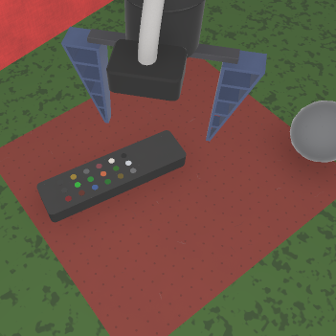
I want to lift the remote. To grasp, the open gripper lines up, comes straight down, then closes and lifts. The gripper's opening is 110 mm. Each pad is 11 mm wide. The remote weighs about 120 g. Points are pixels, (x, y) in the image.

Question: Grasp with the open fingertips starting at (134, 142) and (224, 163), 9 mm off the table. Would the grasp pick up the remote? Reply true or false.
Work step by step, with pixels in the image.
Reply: Way in: clear.
The fingers overlap it by 9 mm from their tips.
They meet a corner or a slope.
That's too steep for friction to hold.
Answer: false
